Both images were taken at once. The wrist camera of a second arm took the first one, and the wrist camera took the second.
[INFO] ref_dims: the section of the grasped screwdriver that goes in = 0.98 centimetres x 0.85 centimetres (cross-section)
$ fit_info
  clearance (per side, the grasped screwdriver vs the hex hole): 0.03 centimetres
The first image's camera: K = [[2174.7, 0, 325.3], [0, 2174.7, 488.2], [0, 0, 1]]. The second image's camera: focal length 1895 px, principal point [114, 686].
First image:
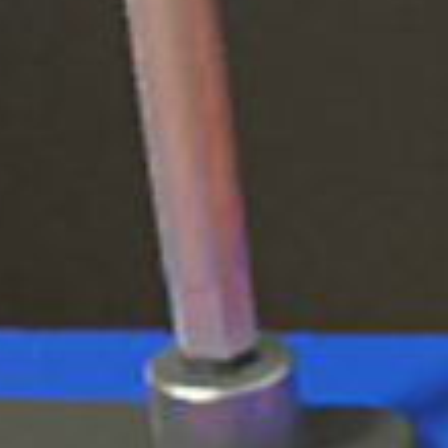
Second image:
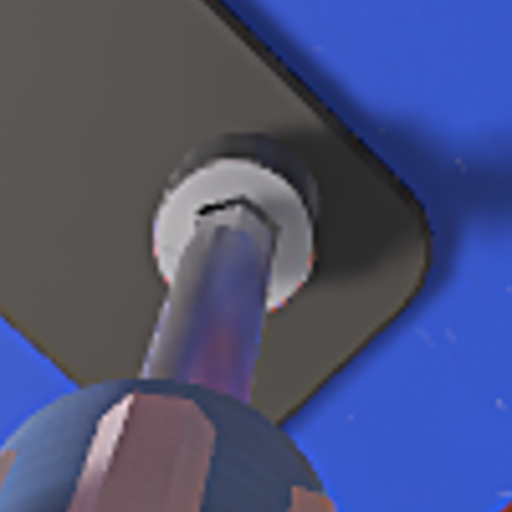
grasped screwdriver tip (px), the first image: [217, 345]
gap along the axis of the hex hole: 0.0018 m
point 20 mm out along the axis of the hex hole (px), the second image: [219, 297]
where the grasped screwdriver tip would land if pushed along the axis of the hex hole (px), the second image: [232, 241]
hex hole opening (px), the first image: [220, 359]
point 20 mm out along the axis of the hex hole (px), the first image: [199, 202]
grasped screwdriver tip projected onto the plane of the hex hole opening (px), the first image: [219, 359]
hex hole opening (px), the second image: [233, 241]
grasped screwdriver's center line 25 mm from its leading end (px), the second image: [213, 318]
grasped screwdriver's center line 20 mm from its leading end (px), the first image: [196, 188]
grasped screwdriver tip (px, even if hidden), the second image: [231, 246]

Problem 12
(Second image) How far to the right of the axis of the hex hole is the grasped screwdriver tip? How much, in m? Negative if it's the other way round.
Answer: -0.0001
